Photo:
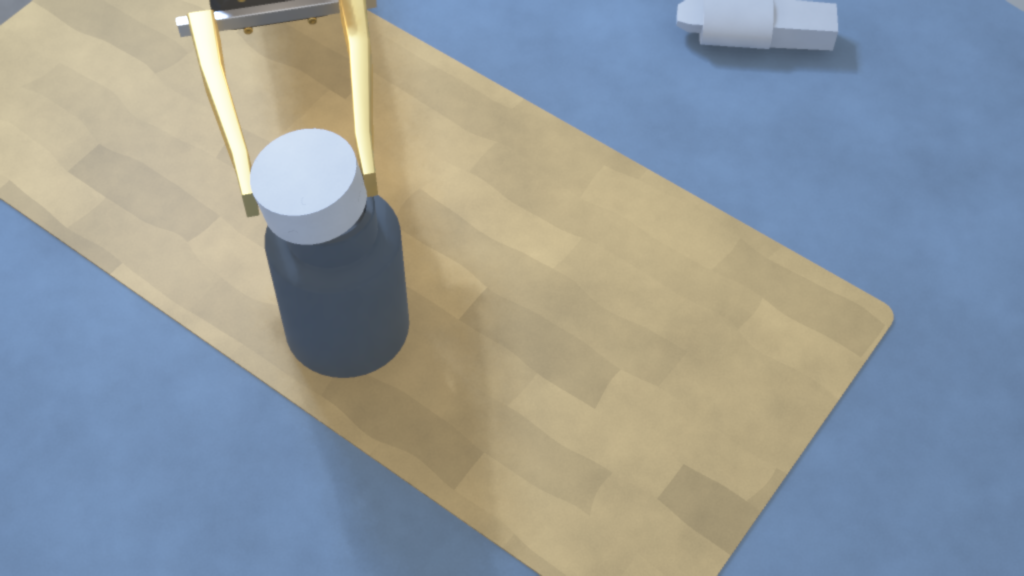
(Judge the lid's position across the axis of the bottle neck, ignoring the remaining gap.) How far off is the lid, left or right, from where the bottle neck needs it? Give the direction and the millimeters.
6 mm left

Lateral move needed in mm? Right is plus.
6 mm

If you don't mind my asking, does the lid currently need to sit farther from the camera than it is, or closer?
farther

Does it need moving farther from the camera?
Yes.

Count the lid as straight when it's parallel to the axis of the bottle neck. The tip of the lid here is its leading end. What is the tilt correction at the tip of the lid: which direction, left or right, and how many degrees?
Left, 8°

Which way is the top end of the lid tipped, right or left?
It's tipped left.

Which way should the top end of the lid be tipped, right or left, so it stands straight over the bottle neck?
It should be tipped right.
